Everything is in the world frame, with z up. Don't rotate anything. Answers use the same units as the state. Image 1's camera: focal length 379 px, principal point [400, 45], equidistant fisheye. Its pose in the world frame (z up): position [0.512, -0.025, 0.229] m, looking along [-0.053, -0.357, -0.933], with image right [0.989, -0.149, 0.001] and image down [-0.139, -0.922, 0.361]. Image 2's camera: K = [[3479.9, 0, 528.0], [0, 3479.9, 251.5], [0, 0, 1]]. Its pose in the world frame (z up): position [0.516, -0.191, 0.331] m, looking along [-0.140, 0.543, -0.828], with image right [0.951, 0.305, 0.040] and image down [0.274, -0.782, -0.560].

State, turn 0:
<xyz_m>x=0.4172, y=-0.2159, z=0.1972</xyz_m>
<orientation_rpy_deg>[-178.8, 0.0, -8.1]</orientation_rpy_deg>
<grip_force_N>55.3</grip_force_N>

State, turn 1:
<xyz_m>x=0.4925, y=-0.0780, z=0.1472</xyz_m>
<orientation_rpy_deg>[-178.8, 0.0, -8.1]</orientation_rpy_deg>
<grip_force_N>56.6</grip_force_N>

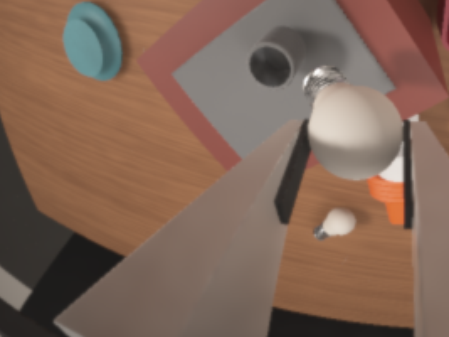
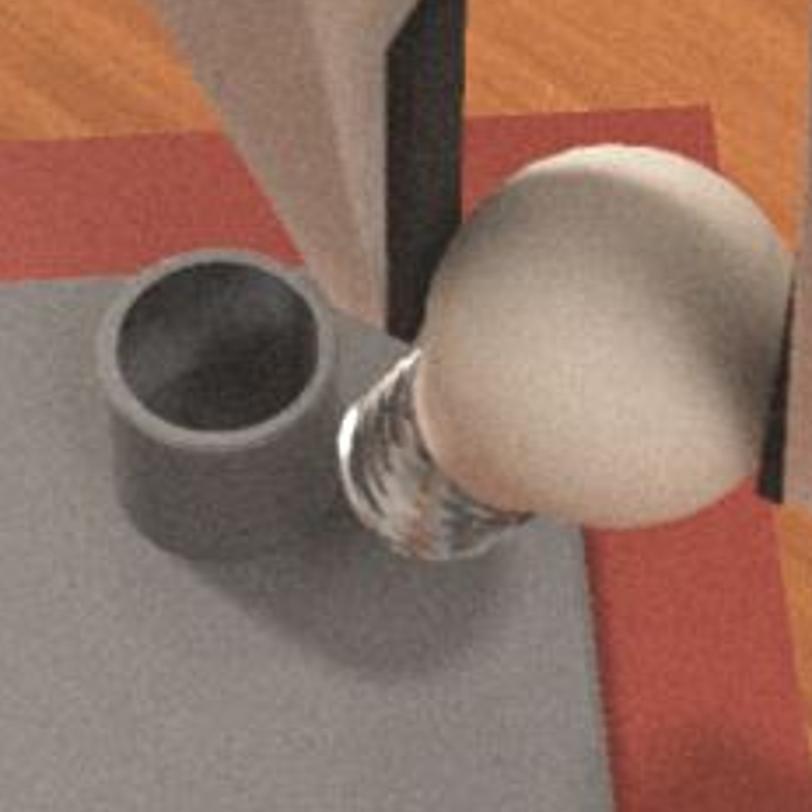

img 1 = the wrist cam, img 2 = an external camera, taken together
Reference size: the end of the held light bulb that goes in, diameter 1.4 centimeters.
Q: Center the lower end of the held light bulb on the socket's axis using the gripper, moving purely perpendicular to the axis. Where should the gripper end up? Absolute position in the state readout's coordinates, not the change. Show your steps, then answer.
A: Now at x=0.4925, y=-0.0780, z=0.1472
Move by x=-0.0179, y=0.0068, z=0.0000
x: 0.4925 - 0.0179 = 0.4746
y: -0.0780 + 0.0068 = -0.0712
z: 0.1472 + 0.0000 = 0.1472
Answer: x=0.4746, y=-0.0712, z=0.1472
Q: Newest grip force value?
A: 56.6 N
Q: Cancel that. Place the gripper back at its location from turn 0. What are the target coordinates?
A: x=0.4172, y=-0.2159, z=0.1972
